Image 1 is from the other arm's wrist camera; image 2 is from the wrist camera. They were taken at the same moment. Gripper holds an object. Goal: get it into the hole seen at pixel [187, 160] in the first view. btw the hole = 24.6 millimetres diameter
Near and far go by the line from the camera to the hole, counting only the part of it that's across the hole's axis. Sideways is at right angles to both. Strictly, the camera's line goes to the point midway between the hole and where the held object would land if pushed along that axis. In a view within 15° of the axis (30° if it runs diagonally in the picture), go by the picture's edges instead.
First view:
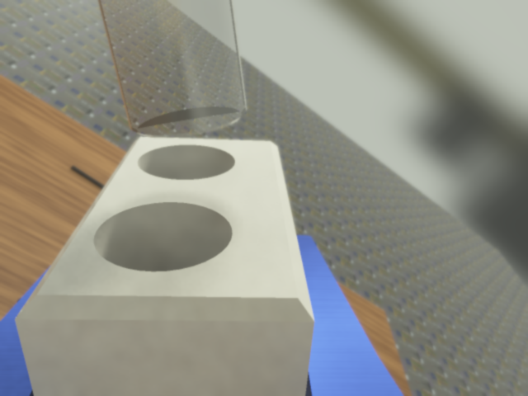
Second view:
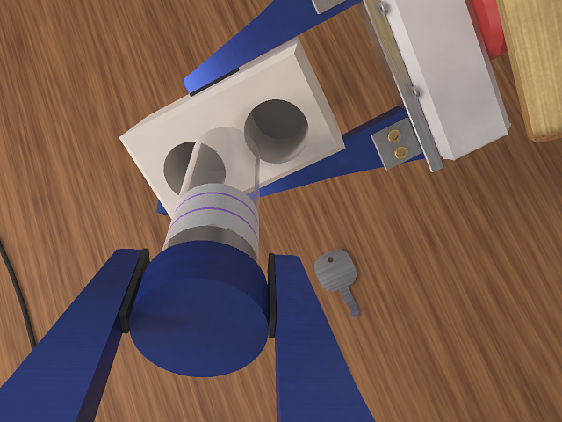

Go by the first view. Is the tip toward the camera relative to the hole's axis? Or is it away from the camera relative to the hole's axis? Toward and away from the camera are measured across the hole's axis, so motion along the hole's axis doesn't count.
toward

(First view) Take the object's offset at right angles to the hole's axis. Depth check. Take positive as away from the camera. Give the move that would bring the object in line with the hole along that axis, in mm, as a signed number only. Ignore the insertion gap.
+18.9

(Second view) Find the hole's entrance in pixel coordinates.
(194, 172)

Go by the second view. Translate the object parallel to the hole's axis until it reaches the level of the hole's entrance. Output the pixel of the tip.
(232, 144)

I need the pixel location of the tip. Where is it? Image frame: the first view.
(189, 120)

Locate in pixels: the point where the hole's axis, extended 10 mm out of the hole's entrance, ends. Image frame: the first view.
(186, 122)

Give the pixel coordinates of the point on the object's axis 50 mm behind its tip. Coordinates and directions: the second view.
(213, 240)

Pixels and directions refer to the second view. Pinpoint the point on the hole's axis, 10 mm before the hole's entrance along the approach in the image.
(189, 180)

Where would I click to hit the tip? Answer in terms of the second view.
(226, 157)

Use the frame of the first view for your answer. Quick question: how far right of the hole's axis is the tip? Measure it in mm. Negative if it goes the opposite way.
0.8

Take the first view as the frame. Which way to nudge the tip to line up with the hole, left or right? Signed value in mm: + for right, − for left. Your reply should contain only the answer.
-0.8

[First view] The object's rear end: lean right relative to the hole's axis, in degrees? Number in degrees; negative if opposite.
-9.2

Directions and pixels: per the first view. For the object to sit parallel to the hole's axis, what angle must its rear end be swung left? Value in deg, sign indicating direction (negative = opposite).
-9.2

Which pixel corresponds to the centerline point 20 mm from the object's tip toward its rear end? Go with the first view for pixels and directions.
(169, 14)

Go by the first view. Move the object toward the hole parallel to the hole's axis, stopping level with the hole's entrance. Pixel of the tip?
(191, 192)
